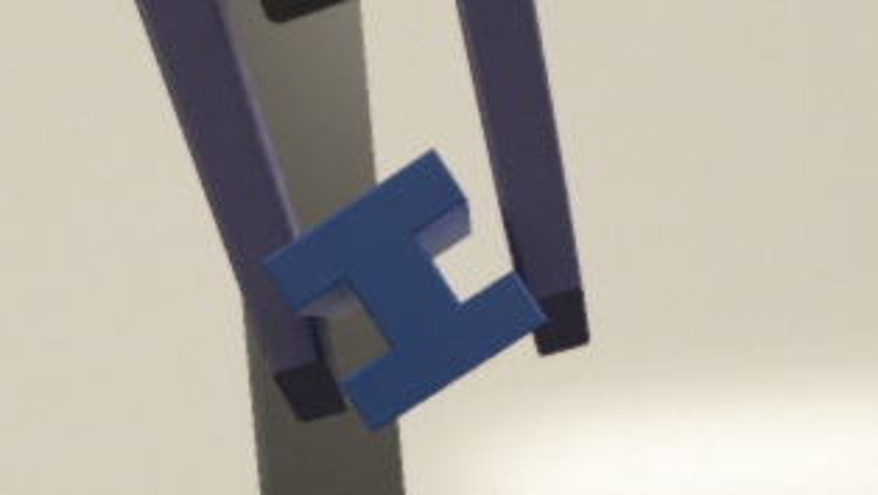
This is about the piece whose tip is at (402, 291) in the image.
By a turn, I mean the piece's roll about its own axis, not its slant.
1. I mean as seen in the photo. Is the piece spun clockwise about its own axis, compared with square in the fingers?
No

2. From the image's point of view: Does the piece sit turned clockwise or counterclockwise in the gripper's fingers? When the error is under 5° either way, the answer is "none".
Counterclockwise

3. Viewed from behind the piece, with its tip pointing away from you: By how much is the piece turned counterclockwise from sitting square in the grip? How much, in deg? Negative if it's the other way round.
-17

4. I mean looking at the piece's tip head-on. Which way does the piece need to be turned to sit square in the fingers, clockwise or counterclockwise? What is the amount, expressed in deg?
17° clockwise
